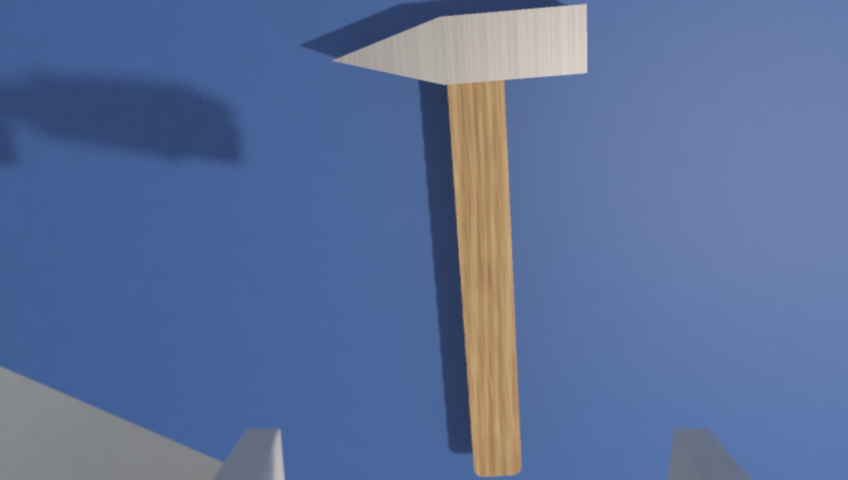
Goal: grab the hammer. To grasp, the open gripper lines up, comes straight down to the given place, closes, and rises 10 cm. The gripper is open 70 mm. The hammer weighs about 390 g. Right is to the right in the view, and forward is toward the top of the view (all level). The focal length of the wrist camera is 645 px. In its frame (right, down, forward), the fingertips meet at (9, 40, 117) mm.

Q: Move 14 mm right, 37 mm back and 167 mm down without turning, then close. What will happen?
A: It swings in the fingers, since they grip too far from its center of mass.

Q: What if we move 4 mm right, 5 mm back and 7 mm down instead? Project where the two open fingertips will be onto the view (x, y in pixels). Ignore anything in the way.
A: (311, 457) and (672, 458)
